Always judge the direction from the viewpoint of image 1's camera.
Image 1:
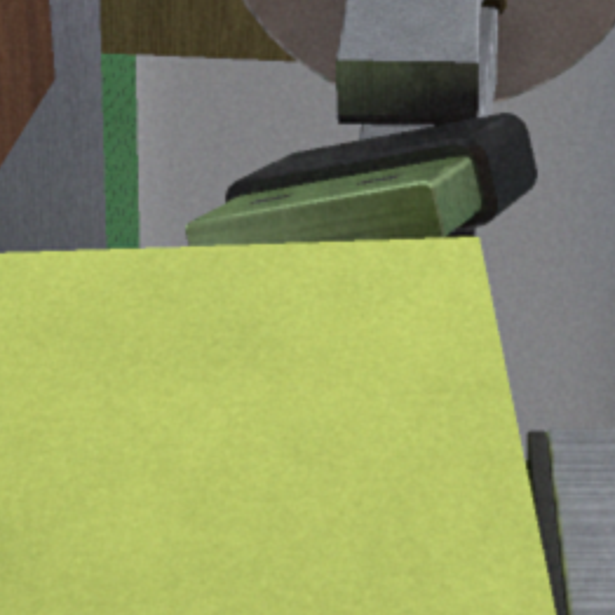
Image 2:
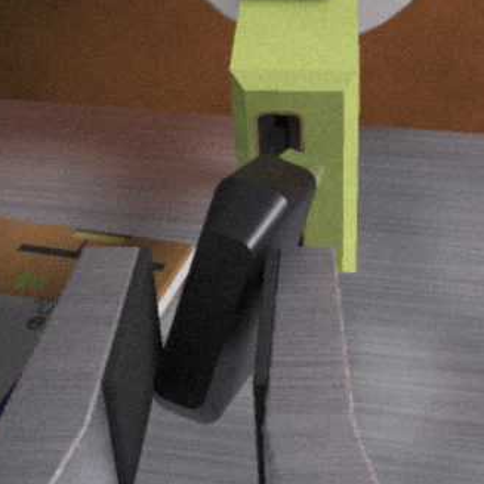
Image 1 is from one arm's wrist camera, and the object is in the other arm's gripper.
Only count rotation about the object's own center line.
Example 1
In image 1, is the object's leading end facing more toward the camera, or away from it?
toward
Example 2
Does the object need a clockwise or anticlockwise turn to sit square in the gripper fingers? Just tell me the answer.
clockwise
